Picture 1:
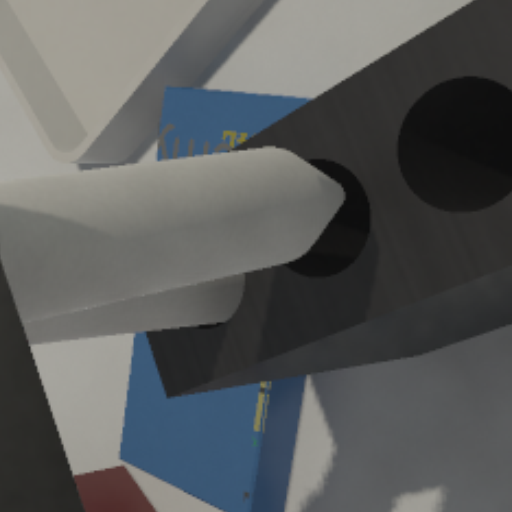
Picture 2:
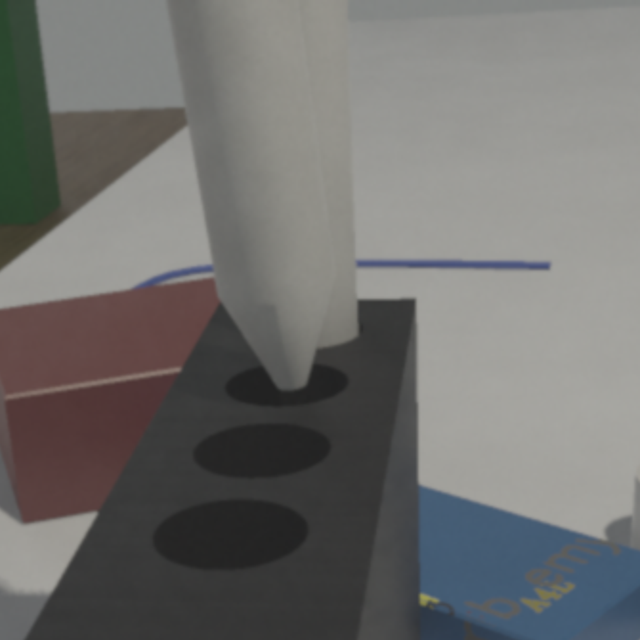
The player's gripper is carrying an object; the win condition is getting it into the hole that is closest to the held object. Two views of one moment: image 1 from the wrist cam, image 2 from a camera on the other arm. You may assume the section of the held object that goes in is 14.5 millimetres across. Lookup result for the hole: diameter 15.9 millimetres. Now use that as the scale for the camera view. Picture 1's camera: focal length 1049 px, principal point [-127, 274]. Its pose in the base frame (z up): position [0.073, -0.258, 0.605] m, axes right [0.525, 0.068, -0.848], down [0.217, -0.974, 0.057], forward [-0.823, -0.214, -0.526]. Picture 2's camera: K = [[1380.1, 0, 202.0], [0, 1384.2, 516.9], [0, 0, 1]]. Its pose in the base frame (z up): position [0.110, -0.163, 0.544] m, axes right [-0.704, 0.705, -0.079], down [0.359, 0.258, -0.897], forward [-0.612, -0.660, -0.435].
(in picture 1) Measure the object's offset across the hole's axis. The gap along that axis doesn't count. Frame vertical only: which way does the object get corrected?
Toward the bottom

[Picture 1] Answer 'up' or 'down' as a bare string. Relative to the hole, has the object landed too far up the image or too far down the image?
up

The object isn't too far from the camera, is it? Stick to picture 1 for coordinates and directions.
No, it isn't.

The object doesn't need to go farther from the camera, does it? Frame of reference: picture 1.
Yes, it does.

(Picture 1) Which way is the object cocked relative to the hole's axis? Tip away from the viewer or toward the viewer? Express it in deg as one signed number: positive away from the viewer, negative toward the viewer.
2

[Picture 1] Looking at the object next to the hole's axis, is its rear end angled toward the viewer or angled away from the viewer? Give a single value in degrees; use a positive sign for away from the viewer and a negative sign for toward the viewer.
-2

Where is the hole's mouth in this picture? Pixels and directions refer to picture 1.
[315, 218]

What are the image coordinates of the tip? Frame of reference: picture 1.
[331, 195]

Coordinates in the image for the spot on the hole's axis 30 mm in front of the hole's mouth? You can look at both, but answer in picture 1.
[156, 225]

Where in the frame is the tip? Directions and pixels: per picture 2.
[292, 384]

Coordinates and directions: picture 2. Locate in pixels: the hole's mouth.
[286, 383]

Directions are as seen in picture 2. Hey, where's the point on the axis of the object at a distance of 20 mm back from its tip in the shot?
[267, 227]

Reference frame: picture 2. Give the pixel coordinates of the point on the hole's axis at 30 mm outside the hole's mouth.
[273, 146]

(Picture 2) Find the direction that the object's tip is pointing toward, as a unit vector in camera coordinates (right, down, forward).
[0.17, 0.89, 0.42]

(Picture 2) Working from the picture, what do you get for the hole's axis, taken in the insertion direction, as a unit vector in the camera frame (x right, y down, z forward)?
[0.08, 0.90, 0.44]

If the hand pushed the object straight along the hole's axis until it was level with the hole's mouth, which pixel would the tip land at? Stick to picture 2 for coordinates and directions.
[292, 396]

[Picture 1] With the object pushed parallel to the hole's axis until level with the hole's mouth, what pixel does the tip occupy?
[338, 195]

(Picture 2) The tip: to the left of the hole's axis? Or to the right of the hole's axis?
right

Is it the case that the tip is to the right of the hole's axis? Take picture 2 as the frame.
yes
